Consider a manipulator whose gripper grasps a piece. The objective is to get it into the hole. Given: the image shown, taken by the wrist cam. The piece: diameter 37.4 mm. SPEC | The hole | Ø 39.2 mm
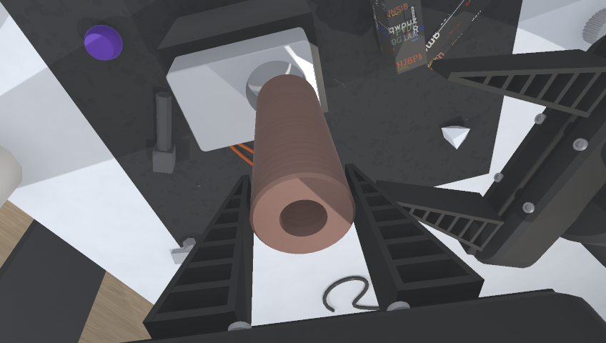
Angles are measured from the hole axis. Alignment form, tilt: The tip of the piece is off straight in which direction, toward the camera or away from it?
The tip is off straight by 5° away from the camera.
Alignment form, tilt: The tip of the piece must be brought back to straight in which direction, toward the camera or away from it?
The tip must be brought back 5° toward the camera.
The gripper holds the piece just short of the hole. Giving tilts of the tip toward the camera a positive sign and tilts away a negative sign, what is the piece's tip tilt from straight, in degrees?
-5°
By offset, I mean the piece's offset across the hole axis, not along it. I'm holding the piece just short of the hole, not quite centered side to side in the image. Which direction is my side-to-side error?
Rightward.
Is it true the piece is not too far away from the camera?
No
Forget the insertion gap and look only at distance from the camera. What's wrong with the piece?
Too far from the camera.
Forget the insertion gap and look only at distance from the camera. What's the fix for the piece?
Move it toward the camera.
